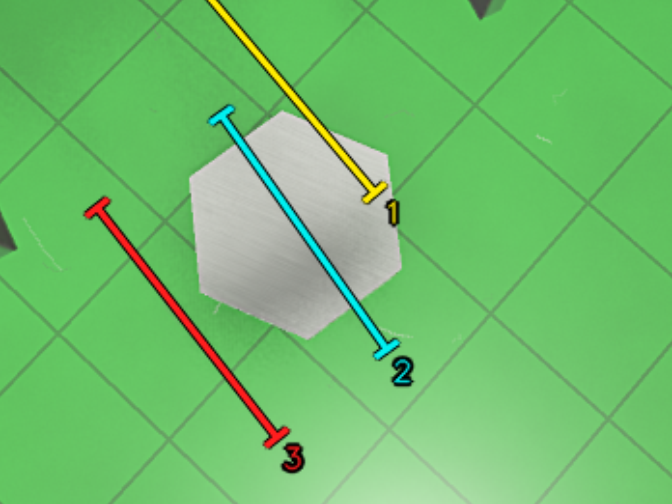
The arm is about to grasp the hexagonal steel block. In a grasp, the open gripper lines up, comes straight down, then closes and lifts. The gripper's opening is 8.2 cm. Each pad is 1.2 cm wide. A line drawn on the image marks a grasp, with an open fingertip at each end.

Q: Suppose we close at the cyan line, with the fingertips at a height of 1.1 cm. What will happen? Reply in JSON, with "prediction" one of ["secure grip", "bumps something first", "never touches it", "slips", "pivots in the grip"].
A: {"prediction": "secure grip"}
